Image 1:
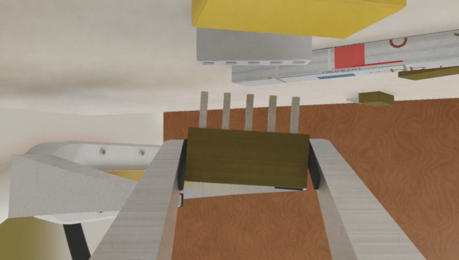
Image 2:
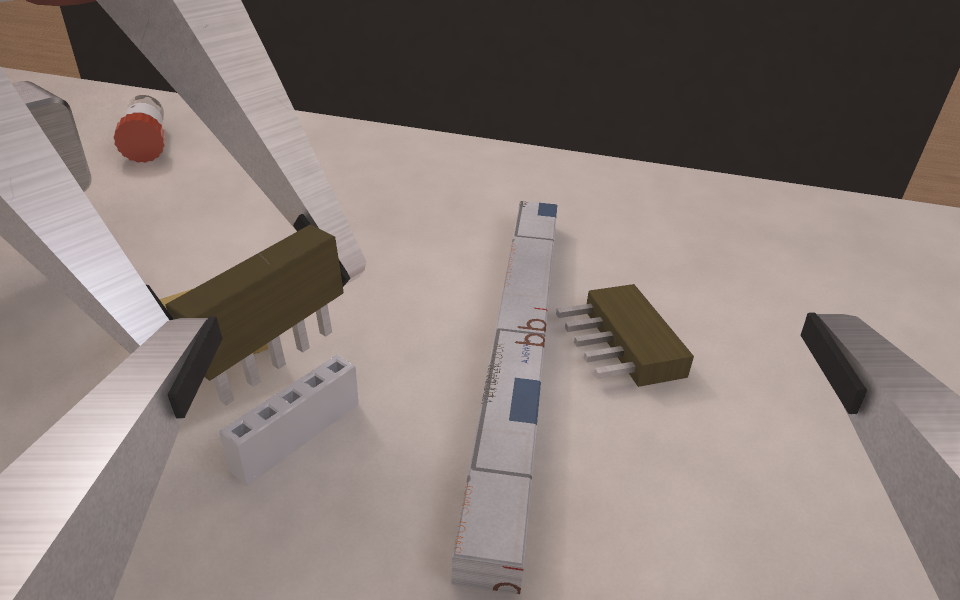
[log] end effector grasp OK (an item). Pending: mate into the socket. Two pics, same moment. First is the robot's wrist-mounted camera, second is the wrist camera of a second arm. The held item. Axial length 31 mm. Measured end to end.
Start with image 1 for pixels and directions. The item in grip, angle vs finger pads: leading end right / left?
right
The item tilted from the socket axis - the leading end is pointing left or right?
right
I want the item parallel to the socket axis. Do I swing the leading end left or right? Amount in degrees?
left, 3.7 degrees
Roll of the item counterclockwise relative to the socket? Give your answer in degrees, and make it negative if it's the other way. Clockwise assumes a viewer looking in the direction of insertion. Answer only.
0.0
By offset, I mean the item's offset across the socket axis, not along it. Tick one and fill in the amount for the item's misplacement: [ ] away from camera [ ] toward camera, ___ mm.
Toward camera, 1.1 mm
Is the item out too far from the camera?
No
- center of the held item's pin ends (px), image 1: (250, 94)
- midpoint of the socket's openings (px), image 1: (253, 63)
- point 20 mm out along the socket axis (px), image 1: (254, 119)
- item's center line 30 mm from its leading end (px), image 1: (245, 180)
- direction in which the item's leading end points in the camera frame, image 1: [0.06, -1.00, 0.03]
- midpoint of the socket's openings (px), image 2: (291, 395)
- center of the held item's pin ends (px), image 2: (279, 364)
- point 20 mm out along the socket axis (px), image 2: (281, 337)
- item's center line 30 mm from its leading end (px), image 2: (256, 271)
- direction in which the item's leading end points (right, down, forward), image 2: [0.00, 0.78, 0.63]
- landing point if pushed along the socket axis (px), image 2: (284, 396)
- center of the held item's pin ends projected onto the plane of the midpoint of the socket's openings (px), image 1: (250, 62)
